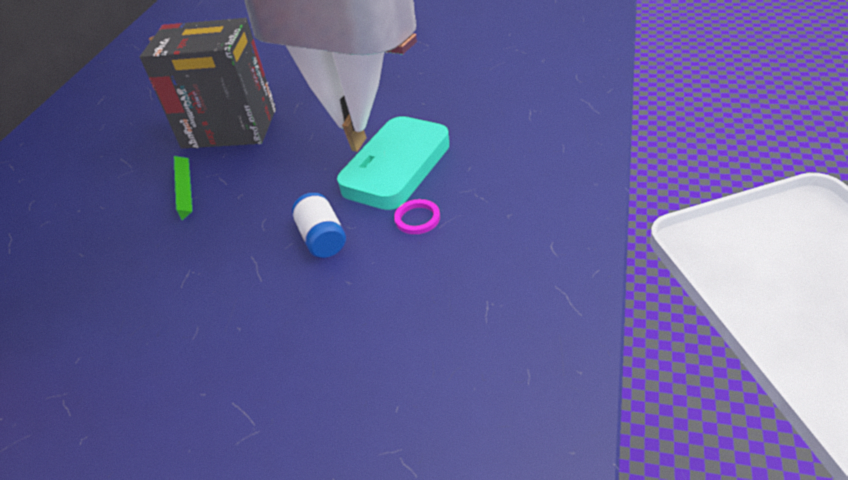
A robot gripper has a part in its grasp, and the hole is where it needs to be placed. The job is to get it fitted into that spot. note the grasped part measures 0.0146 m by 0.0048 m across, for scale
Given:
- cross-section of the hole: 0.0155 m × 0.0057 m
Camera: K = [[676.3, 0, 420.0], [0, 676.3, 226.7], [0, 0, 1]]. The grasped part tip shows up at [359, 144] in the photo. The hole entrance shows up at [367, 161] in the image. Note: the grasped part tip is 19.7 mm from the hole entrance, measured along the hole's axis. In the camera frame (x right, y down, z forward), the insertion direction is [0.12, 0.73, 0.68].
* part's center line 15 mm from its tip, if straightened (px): [355, 127]
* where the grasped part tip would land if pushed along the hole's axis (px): [364, 165]

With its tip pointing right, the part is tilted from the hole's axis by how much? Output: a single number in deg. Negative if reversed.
5.4

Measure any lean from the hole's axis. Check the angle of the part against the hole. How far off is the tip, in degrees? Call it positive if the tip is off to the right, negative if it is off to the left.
+5.4°
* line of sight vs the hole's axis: 53.6°

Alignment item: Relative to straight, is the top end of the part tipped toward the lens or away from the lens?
The top end is tipped 10.5° toward the lens.

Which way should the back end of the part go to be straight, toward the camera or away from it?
Away from the camera, by 10.5°.

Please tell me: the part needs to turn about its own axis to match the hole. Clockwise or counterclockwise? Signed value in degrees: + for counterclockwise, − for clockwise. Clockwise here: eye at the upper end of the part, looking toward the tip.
-1.8

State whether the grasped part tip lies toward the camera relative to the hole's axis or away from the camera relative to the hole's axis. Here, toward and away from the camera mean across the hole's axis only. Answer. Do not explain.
toward

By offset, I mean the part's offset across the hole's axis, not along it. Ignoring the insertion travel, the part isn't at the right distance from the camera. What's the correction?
Move it farther from the camera.
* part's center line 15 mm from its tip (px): [354, 130]
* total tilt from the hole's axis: 11.8°
